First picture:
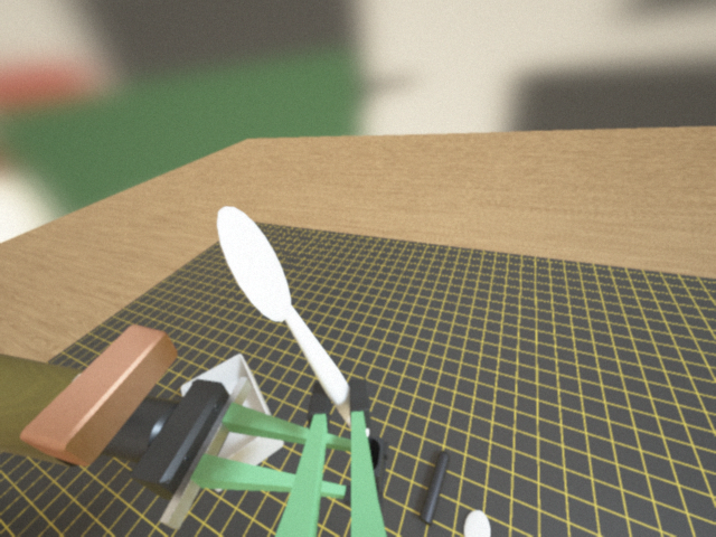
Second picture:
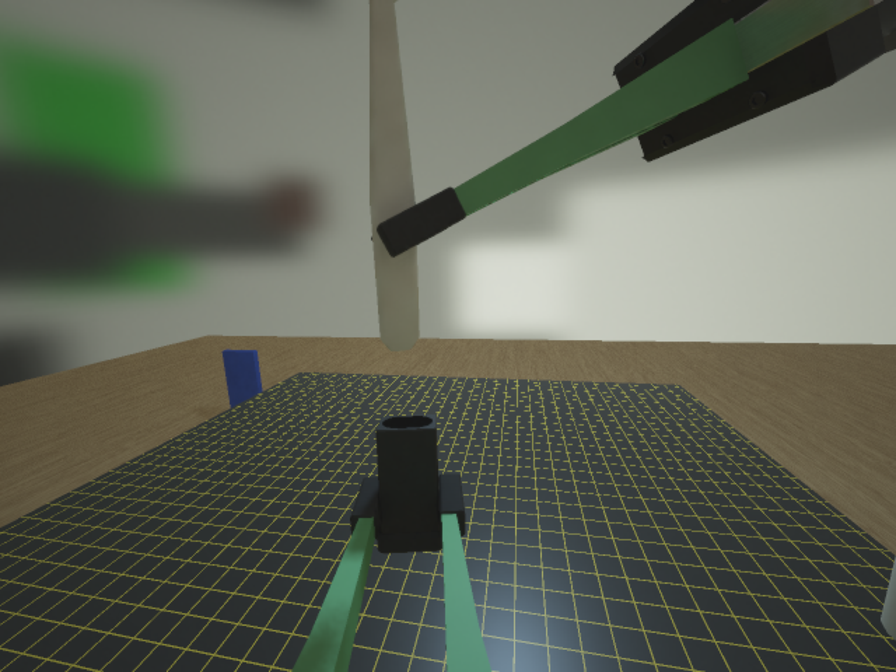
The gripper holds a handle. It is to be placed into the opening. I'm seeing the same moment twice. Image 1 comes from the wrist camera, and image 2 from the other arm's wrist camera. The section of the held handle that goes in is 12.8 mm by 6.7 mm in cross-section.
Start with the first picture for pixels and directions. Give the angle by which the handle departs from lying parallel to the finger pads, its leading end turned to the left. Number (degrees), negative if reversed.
-16

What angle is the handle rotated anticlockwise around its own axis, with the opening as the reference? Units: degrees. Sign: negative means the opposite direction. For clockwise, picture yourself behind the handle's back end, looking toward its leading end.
14

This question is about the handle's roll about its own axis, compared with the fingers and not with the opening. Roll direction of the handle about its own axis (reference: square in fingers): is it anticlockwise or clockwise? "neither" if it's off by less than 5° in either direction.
neither
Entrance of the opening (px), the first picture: (369, 453)
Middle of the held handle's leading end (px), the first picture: (364, 430)
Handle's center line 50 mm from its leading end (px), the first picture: (328, 375)
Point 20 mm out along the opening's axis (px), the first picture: (368, 438)
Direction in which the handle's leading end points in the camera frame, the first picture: [0.32, 0.77, 0.54]
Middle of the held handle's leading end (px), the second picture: (400, 348)
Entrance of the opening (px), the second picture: (407, 421)
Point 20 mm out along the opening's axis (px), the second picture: (405, 364)
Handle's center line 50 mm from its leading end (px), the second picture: (391, 183)
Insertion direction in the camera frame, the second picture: [0.03, 0.99, 0.13]
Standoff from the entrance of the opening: 25.9 mm
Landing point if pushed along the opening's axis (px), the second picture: (404, 424)
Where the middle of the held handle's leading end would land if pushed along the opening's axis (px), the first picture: (366, 451)
